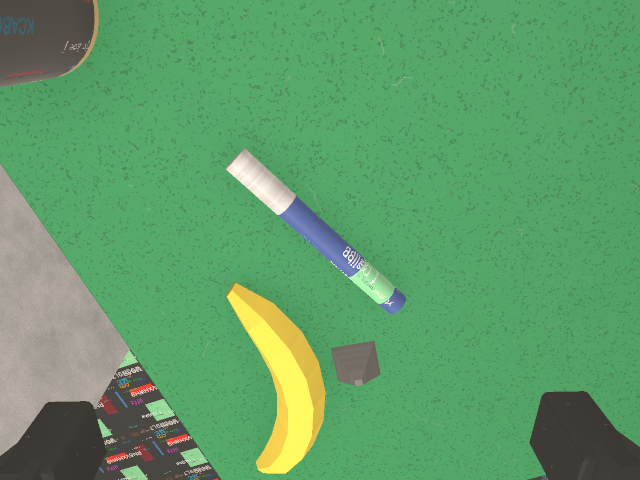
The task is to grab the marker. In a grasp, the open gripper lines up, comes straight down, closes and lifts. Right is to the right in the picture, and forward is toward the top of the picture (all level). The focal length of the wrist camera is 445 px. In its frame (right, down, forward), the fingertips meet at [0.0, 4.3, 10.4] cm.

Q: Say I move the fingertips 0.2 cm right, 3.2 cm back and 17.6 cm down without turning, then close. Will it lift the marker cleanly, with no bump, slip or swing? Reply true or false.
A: true
